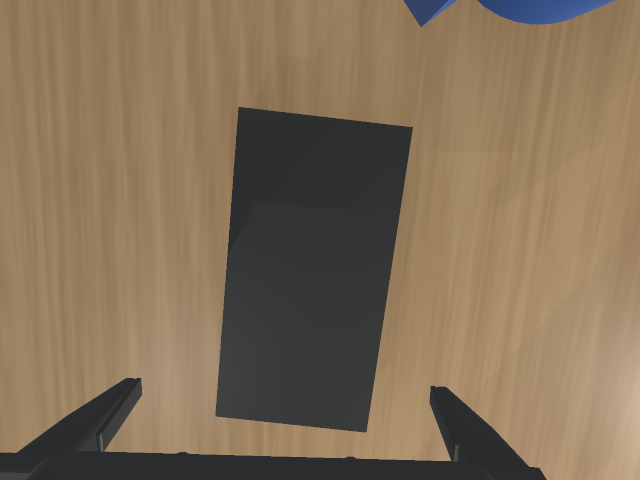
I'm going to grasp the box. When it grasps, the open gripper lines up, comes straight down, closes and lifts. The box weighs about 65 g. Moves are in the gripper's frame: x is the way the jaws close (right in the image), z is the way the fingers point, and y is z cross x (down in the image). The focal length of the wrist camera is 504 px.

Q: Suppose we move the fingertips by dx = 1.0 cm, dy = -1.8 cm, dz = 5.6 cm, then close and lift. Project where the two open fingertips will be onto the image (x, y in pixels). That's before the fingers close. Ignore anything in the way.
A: (212, 277) and (430, 283)

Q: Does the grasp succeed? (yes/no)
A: yes

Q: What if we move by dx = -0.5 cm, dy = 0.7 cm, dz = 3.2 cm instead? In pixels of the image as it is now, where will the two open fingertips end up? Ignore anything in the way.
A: (159, 359) and (397, 365)

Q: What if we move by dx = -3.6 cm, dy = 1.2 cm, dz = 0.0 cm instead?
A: (31, 416) and (314, 424)

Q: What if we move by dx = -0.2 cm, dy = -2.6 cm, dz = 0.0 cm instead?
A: (129, 306) and (428, 314)

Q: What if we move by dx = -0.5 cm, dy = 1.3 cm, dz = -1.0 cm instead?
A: (115, 442) and (415, 450)
